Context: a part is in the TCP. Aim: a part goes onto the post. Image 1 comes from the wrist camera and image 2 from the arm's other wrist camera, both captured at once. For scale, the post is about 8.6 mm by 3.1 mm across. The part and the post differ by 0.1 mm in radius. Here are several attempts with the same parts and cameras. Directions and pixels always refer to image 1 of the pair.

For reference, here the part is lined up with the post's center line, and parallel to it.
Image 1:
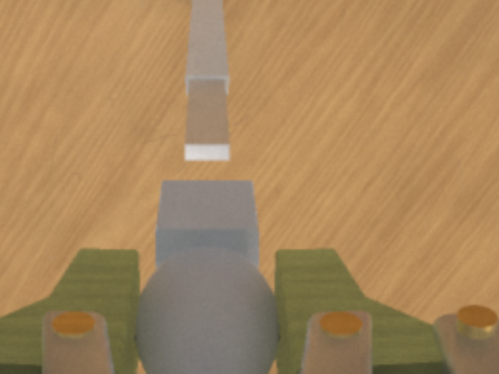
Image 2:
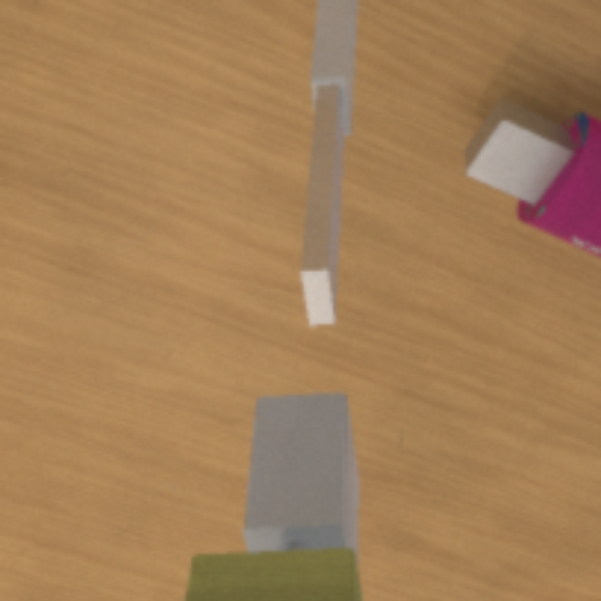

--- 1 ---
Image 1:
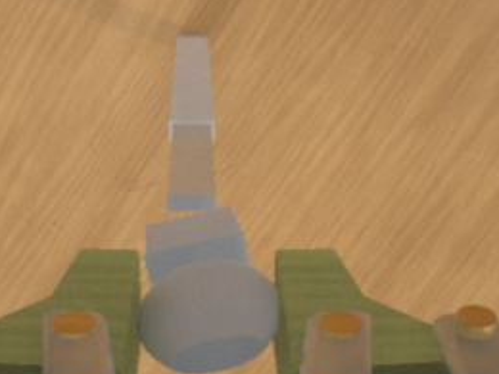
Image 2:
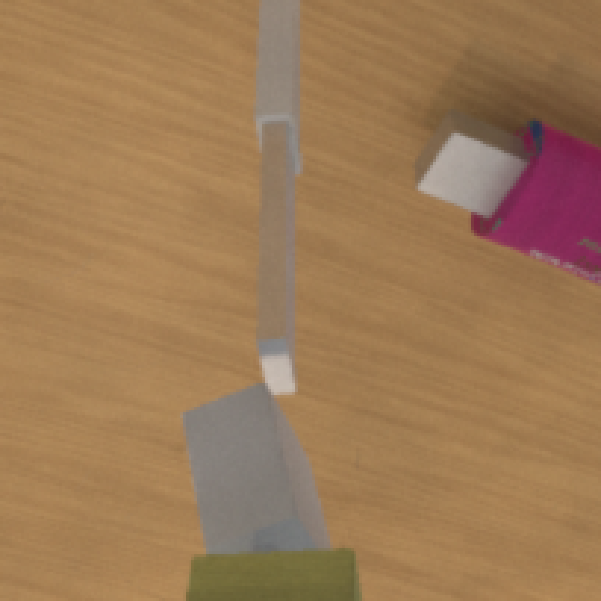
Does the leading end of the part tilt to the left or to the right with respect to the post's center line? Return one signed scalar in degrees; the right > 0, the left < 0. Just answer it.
-2.8
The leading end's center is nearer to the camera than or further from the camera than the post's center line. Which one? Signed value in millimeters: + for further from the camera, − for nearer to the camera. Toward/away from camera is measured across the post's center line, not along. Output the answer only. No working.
3.2
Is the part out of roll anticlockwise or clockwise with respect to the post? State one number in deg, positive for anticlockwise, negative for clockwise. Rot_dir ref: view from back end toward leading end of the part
11.7
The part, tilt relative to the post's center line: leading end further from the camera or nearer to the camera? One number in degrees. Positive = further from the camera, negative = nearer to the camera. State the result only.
10.0

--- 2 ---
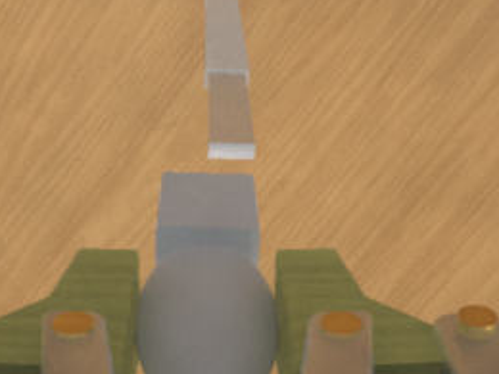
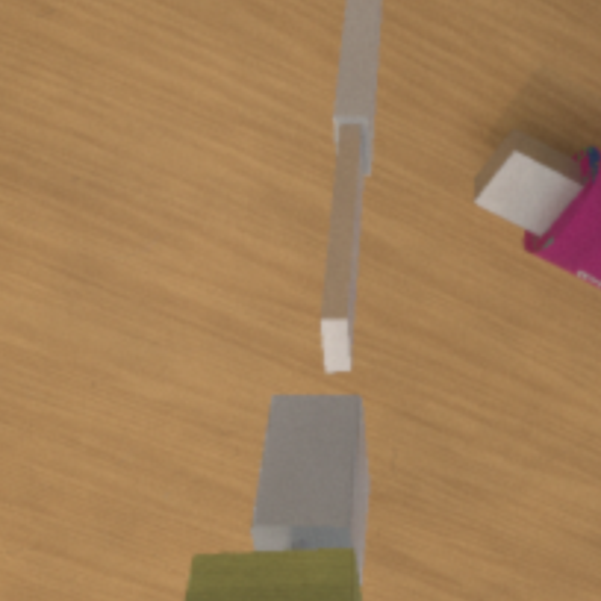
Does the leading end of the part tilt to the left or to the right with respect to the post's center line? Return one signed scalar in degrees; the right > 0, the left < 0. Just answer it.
0.1
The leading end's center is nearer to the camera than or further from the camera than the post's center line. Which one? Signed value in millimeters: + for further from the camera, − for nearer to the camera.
-0.2
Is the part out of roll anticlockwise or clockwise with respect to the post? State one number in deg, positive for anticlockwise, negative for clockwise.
0.7
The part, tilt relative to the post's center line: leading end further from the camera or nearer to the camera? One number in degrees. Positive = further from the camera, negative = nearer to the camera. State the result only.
-1.5

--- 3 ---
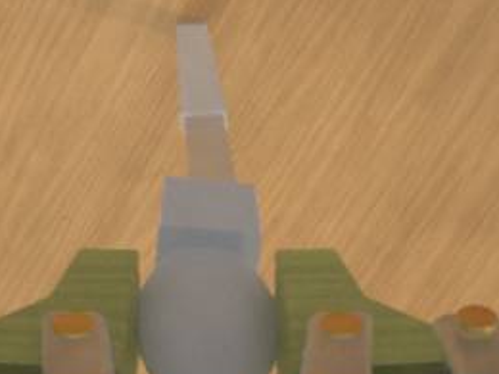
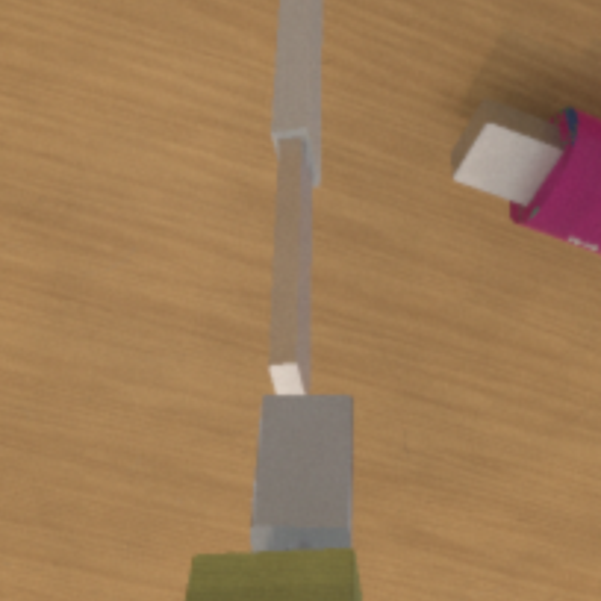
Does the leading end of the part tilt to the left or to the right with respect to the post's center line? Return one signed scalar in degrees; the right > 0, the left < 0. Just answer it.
2.8
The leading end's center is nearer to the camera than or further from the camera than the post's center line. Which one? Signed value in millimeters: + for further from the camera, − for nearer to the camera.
-2.7
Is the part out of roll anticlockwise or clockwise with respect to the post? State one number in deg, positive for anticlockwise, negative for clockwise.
-8.5
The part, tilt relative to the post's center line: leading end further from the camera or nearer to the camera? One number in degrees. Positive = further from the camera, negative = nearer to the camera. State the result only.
-1.5
